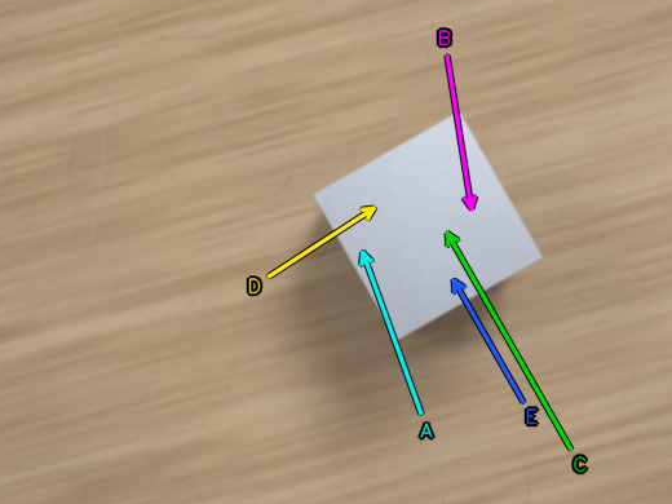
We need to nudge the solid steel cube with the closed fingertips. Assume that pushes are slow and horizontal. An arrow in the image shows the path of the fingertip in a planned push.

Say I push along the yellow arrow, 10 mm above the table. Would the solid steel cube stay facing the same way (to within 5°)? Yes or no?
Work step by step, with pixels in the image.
The push goes from [269, 276] to [373, 208].
In the image, it goes mostly right.
The center of mass is at [422, 229].
The push's line passes above the center of mass.
Pushing right, above the center of mass, turns it clockwise.
Answer: No
